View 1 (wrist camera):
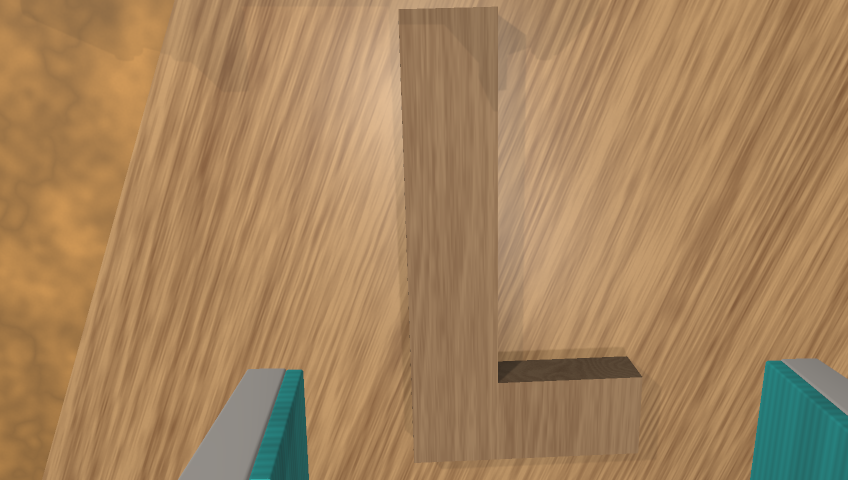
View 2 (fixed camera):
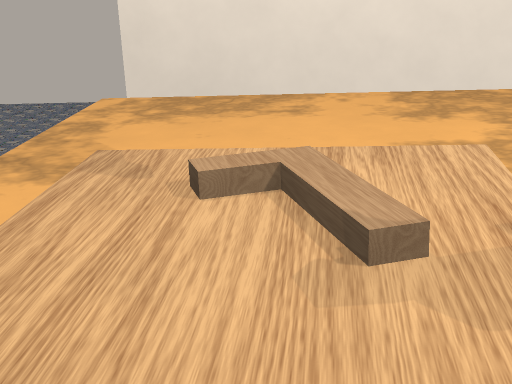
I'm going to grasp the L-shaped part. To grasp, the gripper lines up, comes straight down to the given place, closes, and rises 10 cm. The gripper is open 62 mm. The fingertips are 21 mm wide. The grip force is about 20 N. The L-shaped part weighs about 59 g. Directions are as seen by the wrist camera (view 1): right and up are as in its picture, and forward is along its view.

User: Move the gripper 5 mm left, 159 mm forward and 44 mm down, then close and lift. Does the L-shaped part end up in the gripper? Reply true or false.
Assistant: false

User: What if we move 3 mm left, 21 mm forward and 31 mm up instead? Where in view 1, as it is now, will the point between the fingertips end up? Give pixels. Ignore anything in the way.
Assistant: (493, 210)

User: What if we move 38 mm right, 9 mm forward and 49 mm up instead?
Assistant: (775, 91)

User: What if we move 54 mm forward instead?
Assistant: (494, 364)

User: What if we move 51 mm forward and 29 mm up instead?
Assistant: (496, 229)
